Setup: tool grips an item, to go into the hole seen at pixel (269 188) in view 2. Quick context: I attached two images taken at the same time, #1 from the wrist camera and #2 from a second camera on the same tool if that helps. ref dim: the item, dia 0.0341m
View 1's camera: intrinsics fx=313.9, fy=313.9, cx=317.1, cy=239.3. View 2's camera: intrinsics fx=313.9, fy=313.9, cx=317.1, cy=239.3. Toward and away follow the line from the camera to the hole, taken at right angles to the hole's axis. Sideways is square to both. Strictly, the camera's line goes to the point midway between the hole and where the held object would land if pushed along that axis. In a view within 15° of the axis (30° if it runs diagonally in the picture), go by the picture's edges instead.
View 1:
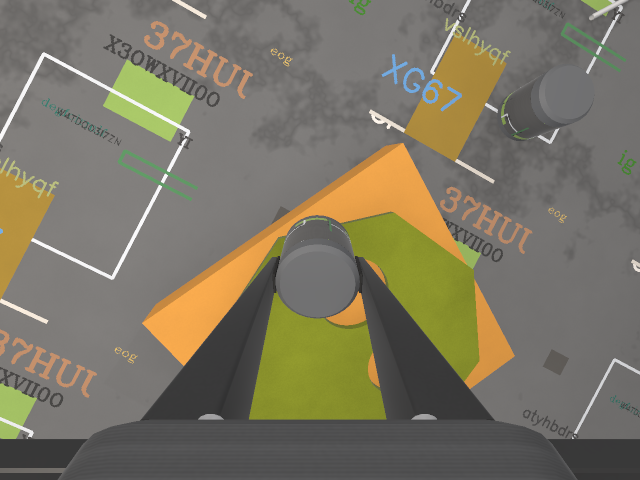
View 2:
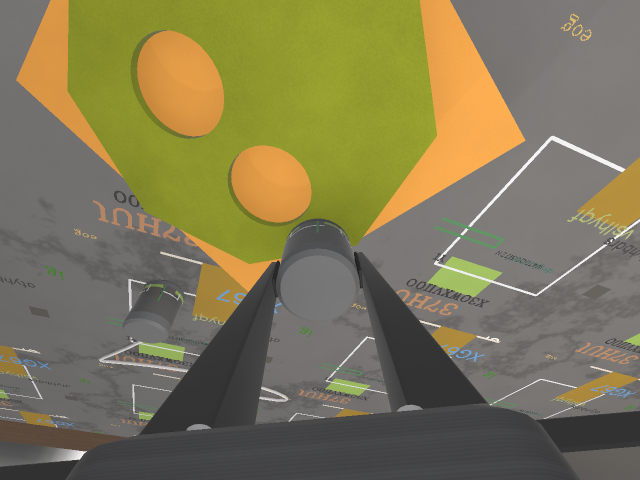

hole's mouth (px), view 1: (353, 294)
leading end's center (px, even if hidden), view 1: (317, 245)
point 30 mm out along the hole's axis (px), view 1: (371, 318)
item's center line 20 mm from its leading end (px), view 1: (317, 262)
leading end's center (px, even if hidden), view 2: (317, 248)
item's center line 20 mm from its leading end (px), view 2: (317, 265)
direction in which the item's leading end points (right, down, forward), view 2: [0.00, -0.37, 0.93]
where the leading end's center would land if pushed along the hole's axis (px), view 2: (319, 241)
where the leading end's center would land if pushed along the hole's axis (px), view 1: (315, 242)
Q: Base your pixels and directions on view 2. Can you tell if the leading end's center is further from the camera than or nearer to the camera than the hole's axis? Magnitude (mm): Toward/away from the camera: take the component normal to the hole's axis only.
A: 15 mm further
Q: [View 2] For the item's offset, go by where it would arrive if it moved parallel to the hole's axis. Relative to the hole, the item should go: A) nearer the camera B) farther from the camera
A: A
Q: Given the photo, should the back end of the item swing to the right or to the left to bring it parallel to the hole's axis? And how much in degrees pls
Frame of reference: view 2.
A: 4.3° left
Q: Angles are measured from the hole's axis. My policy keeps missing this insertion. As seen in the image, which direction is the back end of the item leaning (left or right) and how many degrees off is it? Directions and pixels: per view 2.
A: Right, 4.3 degrees
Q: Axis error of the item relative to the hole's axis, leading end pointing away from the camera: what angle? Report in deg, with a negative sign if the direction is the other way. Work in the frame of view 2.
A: 13.7
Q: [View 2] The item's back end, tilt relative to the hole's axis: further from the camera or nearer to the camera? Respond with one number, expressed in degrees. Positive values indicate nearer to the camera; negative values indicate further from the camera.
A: 13.7
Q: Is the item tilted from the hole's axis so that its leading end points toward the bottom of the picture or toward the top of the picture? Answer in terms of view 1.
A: up
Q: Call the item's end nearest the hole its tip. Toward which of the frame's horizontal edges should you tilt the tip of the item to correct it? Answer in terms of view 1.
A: Toward the bottom edge
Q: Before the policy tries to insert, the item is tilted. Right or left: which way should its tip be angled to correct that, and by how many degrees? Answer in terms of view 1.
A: Left, 10.9 degrees
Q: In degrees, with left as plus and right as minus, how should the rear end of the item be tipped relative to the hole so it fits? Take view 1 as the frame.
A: -10.9°
